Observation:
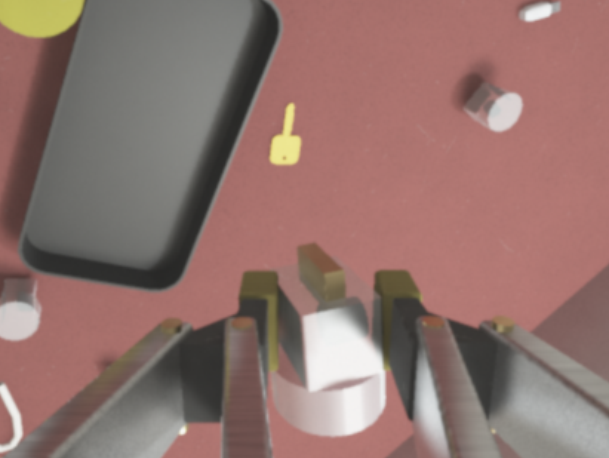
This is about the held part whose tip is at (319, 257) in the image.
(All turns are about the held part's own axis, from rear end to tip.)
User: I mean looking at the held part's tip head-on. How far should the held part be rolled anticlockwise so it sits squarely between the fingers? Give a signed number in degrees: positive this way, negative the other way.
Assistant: -18
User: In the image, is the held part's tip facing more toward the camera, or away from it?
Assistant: Toward
